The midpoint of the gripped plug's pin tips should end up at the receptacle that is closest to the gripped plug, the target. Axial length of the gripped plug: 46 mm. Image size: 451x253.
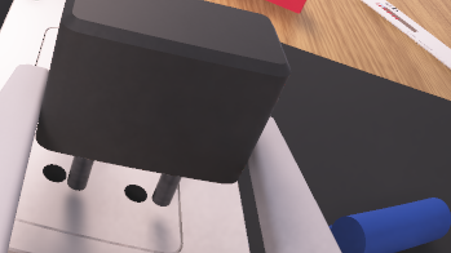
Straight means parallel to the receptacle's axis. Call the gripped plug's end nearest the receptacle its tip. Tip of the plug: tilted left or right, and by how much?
Right by 4°
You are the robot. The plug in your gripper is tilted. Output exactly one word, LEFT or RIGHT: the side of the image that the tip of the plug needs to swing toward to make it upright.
LEFT
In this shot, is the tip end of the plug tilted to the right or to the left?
It's tilted to the right.
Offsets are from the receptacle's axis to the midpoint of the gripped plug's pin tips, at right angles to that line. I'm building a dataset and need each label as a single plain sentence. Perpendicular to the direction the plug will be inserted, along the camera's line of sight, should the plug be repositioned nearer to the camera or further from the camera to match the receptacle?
It should be repositioned further from the camera.
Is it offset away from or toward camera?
Toward
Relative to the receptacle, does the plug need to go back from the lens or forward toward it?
Back from the lens, 2.1 mm.
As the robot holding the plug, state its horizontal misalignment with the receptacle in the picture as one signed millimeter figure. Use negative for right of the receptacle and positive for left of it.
-5.6 mm
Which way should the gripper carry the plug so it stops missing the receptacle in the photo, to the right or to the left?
It should carry it to the left.
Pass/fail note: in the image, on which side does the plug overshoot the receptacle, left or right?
Right
